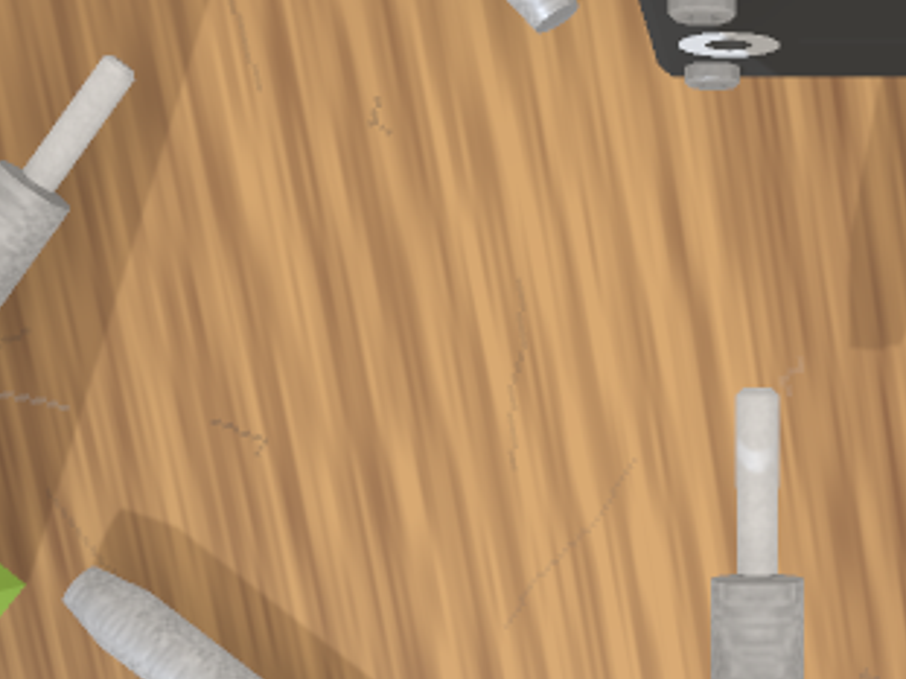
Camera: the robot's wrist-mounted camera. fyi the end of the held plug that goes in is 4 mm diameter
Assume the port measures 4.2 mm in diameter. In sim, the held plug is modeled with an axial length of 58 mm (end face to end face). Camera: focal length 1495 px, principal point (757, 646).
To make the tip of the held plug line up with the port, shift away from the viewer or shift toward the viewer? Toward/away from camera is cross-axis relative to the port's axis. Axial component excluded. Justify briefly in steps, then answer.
Tip at (757, 388), port at (728, 44)
Gap along the axis ≈ 29.8 mm
Pushed straight in, it lands at (757, 53)
Its miss has a component of 8.5 px away from the viewer
Scale that way ≈ 2.58 px/mm
Offset = 8.5 / 2.58 = 3.3 mm
Final answer: toward
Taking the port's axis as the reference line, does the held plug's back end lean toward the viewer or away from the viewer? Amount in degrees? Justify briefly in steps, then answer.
If it were straight, the held plug would be seen about 90° from end-on
It's seen about 90° from end-on
Its back end leans 90 - 90 = 0°
Final answer: 0 deg
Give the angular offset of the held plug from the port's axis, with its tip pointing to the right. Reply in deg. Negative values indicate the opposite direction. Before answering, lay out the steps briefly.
Tip at (757, 388)
20 mm back along its center line: (757, 599)
If it were straight, that would be at (757, 599)
The difference has a component of 0.0 px to the right
At about 10.43 px/mm, that's 0.0 / 10.43 = 0.0 mm
Its back end leans asin(0.0 / 20) = 0° that way
Final answer: 0
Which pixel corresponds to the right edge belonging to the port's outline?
(752, 44)
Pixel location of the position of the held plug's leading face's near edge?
(757, 388)
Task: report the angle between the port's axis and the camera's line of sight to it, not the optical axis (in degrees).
78 deg
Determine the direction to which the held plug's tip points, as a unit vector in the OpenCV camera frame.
[0.00, -0.99, -0.16]
